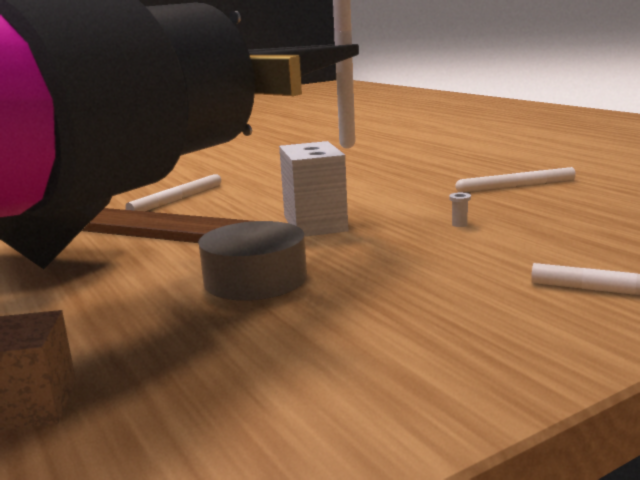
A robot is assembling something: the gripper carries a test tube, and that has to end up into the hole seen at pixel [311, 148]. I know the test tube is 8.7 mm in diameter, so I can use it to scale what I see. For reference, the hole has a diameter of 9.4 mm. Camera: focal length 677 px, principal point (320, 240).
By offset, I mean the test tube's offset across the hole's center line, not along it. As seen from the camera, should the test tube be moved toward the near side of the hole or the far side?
far
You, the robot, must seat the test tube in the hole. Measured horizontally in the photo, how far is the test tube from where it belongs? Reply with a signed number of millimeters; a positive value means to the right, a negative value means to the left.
+19.8 mm
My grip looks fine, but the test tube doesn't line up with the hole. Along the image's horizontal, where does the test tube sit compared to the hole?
To the right of it.
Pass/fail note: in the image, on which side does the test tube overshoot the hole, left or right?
Right
